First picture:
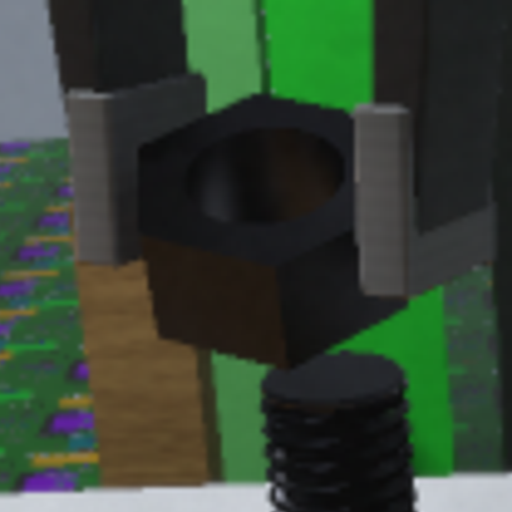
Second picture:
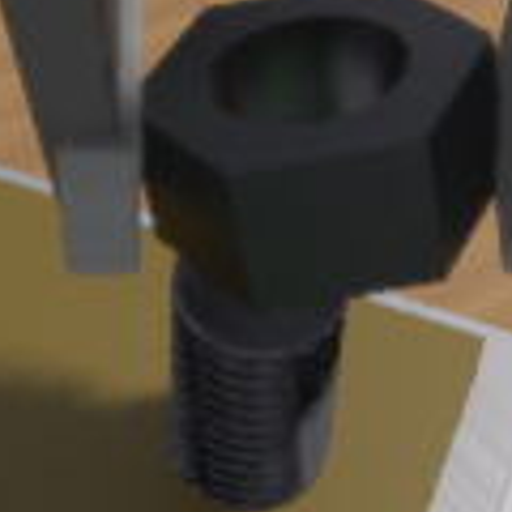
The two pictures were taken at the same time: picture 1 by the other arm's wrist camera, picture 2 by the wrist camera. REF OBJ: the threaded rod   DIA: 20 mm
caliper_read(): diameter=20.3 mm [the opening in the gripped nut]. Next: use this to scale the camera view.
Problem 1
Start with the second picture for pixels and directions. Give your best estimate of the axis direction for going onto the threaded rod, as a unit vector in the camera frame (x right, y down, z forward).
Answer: [-0.02, 0.61, 0.79]
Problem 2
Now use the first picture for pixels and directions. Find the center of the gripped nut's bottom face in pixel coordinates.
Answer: (278, 278)
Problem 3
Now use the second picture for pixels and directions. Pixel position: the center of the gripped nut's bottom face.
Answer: (331, 206)
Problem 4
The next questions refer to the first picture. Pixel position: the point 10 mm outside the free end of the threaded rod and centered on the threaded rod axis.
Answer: (325, 302)
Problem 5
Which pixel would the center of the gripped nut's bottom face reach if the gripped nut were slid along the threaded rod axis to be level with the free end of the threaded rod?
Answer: (286, 369)
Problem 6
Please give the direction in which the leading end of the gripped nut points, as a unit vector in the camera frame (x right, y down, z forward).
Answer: [0.11, 0.79, 0.60]
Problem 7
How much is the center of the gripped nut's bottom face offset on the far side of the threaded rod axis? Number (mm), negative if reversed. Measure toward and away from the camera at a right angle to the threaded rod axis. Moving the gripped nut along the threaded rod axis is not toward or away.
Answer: +3.5
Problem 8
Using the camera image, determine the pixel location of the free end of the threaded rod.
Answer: (332, 375)
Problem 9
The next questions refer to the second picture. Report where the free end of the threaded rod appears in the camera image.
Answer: (260, 278)
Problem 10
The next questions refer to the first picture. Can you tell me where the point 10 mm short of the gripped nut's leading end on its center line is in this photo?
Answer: (270, 218)
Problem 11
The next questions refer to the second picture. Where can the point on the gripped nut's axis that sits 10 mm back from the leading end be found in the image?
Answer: (317, 126)
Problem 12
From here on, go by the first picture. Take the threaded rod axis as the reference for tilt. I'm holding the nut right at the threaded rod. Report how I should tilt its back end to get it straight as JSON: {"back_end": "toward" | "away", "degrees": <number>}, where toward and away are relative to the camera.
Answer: {"back_end": "away", "degrees": 21.8}
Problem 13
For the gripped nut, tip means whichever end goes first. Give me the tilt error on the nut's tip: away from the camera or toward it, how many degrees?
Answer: Away from the camera, 21.8°
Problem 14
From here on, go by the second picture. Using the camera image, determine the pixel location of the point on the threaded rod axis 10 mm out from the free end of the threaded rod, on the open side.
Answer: (264, 224)
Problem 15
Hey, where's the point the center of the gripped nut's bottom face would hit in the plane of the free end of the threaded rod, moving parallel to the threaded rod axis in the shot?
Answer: (323, 276)
